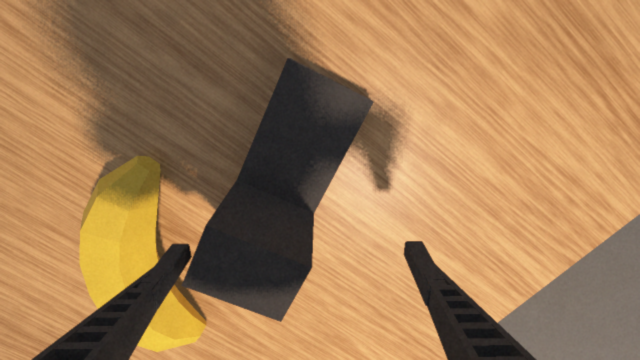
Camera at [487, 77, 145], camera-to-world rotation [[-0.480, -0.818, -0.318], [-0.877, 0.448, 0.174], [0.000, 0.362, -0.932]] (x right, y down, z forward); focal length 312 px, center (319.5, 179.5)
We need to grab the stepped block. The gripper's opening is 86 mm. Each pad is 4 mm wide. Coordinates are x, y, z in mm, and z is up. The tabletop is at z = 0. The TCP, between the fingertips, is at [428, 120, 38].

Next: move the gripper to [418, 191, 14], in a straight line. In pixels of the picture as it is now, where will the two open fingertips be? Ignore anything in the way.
[110, 294] and [274, 292]

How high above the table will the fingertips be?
14 mm

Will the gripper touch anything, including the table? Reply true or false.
true
